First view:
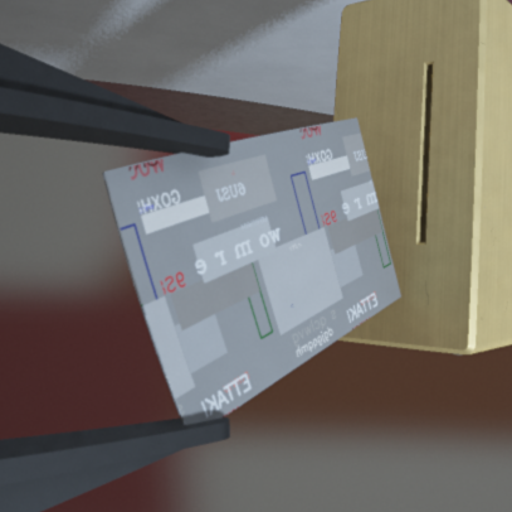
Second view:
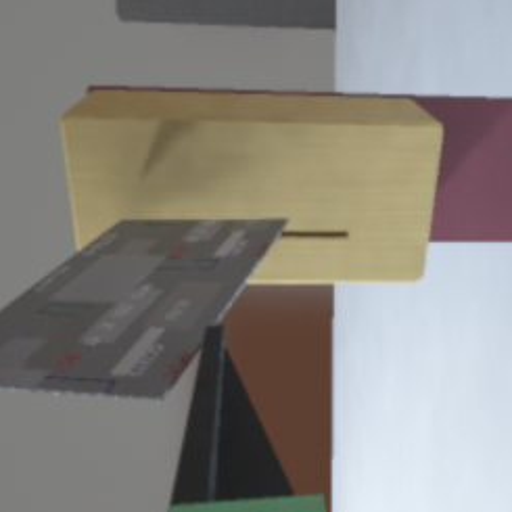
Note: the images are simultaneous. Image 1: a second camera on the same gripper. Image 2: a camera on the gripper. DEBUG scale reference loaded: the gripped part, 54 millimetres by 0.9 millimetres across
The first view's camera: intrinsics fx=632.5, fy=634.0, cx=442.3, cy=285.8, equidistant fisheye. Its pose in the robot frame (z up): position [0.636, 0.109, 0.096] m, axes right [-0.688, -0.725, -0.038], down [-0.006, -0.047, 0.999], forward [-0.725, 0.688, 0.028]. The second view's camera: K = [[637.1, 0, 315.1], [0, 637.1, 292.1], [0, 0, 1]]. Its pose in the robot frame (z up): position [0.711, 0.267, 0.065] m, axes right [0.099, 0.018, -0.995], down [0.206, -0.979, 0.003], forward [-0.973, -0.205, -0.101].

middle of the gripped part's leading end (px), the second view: (202, 220)
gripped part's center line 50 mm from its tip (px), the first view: (264, 256)
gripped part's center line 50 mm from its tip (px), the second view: (122, 298)

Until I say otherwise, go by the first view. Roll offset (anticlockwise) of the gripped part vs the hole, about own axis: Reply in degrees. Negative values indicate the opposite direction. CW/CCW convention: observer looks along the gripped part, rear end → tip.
+7.6

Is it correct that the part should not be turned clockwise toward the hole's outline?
No
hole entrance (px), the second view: (263, 234)

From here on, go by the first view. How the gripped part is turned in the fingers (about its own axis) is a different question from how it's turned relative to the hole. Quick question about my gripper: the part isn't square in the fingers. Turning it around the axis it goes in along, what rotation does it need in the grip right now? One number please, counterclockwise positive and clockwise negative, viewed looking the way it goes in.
-5.1°

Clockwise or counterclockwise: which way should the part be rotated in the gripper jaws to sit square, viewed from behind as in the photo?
Clockwise
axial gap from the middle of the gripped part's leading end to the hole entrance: 10.7 mm

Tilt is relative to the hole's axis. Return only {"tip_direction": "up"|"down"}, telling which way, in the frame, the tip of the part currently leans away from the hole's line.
{"tip_direction": "up"}

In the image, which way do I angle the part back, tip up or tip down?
Tip down

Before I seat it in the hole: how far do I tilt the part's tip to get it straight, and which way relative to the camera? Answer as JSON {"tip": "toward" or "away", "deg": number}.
{"tip": "toward", "deg": 6.6}

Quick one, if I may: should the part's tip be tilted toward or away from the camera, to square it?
Toward
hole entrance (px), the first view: (425, 150)
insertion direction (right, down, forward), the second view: [-0.09, -0.45, 0.89]
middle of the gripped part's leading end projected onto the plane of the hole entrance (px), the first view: (398, 212)
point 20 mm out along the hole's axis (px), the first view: (388, 138)

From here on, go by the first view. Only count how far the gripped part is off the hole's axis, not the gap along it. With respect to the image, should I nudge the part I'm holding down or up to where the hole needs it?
up

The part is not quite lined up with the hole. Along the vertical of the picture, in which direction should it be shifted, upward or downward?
Upward

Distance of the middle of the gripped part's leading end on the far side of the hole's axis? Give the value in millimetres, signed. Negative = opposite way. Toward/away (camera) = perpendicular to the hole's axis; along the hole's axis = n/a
+3.8
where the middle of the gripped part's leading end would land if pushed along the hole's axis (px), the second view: (205, 208)
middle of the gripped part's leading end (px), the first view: (378, 208)
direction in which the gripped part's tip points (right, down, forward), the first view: [0.44, -0.32, 0.84]
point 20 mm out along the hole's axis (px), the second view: (264, 259)
